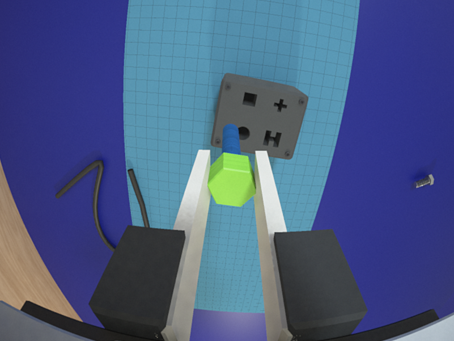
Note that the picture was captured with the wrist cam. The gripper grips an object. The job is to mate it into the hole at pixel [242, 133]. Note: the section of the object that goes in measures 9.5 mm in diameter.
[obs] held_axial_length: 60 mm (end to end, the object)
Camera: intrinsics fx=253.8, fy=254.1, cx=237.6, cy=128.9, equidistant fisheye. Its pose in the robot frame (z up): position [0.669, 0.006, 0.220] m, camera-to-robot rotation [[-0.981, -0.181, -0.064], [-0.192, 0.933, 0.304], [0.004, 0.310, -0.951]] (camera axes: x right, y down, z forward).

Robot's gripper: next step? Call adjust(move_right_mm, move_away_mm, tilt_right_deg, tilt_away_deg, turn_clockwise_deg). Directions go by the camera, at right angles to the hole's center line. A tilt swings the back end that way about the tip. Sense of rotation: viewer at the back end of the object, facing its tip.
adjust(8.0, 12.4, -2, -5, 0)
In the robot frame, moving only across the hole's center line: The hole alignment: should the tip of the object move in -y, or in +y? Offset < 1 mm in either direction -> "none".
+y
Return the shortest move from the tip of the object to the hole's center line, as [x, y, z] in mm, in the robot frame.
[-10.3, 10.6, 0.0]
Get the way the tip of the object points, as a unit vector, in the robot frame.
[0.05, -0.08, -1.00]
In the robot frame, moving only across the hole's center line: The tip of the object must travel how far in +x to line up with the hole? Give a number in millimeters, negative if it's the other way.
-10.3
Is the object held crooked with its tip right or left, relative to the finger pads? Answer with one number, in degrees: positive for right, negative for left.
-2
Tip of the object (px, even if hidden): (230, 130)
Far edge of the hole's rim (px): (242, 140)
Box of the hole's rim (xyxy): [235, 126, 249, 140]
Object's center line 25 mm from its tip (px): (231, 149)
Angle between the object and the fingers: 4 degrees
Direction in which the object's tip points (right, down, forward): [-0.04, -0.39, 0.92]
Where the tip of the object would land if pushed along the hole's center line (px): (231, 117)
